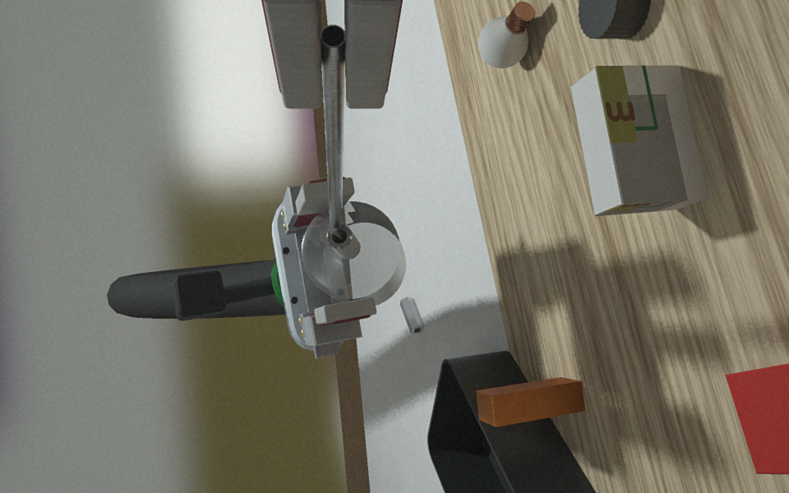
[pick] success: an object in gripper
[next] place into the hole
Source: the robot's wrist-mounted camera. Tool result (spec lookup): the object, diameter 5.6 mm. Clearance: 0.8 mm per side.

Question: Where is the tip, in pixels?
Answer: [335, 222]

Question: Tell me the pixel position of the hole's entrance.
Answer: [339, 236]

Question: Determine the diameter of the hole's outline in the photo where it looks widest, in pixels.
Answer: 15

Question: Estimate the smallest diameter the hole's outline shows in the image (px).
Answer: 14

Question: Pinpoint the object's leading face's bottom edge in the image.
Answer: [335, 228]

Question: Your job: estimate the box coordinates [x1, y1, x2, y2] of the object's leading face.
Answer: [329, 216, 341, 228]

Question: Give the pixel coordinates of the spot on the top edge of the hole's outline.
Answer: [339, 228]

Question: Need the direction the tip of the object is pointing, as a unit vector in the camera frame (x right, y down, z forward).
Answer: [-0.08, 0.22, 0.97]

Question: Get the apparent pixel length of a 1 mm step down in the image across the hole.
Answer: 2.0

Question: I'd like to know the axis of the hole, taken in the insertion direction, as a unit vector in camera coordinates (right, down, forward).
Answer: [0.09, 0.19, 0.98]

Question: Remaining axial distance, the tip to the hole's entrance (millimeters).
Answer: Unclear from nearly end-on: about 0 to 12 mm. A look from the side would settle it.

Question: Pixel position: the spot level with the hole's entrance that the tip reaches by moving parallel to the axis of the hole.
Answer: [338, 225]

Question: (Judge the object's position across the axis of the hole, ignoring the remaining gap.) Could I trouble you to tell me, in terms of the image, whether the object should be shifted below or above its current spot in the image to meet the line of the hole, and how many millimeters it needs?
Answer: Below, 5 mm

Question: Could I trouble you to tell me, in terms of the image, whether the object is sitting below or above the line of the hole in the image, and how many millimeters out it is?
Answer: Above, 5 mm

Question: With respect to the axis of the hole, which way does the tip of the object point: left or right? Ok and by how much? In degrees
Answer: 9 deg left

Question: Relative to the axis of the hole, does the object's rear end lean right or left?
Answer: Right
